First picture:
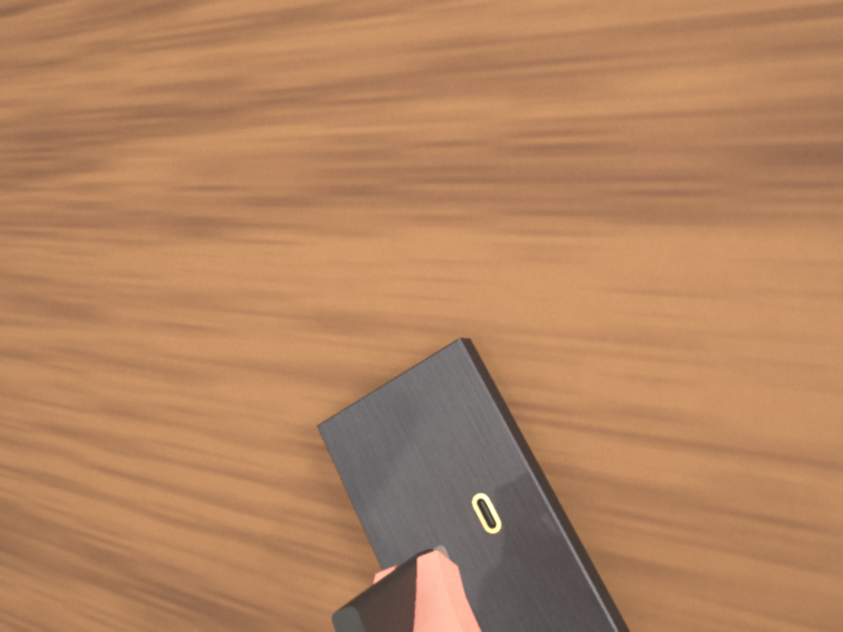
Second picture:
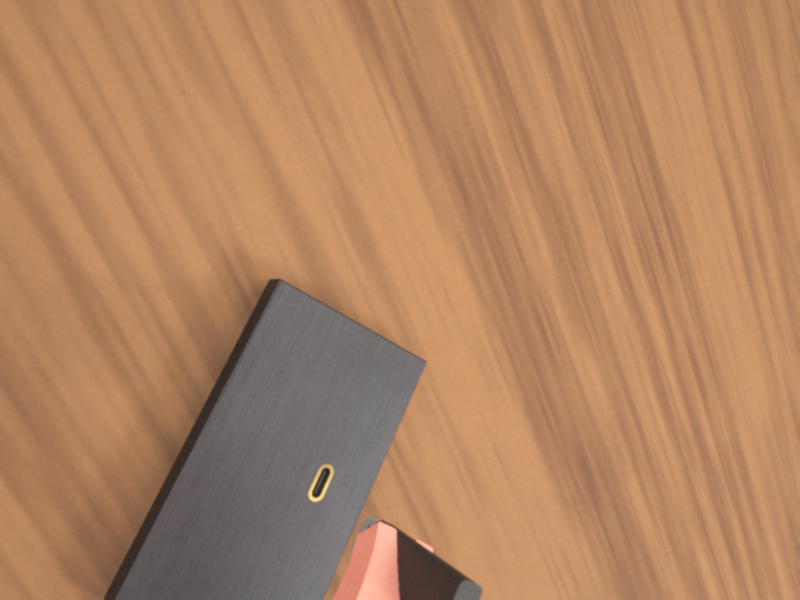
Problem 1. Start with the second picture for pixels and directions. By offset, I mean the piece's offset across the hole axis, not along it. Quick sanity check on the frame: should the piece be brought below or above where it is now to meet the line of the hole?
Above
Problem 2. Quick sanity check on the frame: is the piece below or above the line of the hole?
Below
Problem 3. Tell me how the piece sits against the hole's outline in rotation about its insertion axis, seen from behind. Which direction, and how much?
Clockwise, 4 degrees
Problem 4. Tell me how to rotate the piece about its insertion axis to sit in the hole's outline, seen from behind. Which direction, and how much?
Counterclockwise, 4 degrees
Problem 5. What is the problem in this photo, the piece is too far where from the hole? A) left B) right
A
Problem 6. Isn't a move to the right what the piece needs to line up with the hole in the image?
Yes
